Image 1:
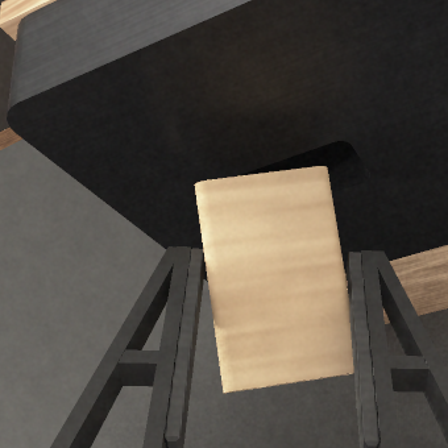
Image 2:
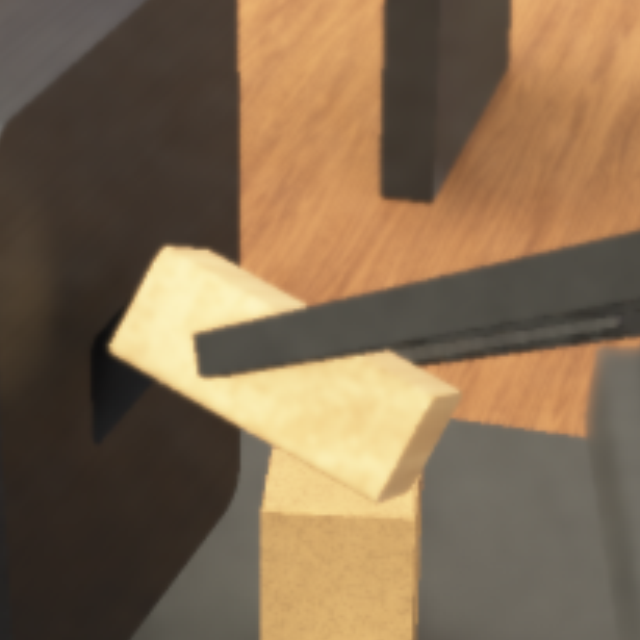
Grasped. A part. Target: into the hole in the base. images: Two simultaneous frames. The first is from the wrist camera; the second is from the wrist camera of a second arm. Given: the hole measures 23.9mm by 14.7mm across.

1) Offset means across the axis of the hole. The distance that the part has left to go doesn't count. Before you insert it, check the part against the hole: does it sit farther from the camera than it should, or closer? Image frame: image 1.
Closer
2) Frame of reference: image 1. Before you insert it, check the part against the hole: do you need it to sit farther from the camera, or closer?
Farther
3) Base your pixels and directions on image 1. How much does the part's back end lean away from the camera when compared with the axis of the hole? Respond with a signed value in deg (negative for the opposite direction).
20
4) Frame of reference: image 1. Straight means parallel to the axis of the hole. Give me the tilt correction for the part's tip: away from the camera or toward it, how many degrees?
Away from the camera, 20°
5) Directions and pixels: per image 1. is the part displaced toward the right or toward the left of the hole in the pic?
toward the left
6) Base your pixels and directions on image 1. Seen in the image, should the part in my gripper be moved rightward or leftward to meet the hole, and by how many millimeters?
Rightward, 7.7 mm
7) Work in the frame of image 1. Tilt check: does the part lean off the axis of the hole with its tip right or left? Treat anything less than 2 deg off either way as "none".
left
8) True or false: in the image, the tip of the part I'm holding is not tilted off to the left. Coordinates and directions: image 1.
False
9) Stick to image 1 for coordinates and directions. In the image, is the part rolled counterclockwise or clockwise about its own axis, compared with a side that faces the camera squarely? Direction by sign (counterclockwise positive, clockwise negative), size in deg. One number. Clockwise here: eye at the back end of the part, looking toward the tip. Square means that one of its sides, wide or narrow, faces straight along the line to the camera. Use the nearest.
-5
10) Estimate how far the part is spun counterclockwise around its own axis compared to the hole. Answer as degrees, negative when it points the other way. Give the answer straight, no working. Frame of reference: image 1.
-27
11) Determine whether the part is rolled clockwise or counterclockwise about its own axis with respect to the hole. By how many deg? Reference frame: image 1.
clockwise, 27 deg
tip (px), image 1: (260, 184)
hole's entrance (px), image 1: (302, 179)
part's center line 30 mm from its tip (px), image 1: (285, 351)
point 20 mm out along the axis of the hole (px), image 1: (311, 271)
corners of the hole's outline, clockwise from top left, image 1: (228, 179), (346, 137), (374, 179), (263, 215)
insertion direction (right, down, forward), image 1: [-0.07, -0.88, 0.47]
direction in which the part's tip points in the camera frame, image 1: [-0.15, -0.98, 0.15]
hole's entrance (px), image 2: (130, 353)
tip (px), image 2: (160, 300)
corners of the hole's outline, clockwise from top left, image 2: (167, 258), (168, 363), (93, 451), (89, 342)
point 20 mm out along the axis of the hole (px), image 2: (284, 381)
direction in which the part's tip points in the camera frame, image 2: [-0.84, -0.49, 0.22]
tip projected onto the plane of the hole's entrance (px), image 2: (115, 292)
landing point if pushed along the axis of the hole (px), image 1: (258, 157)
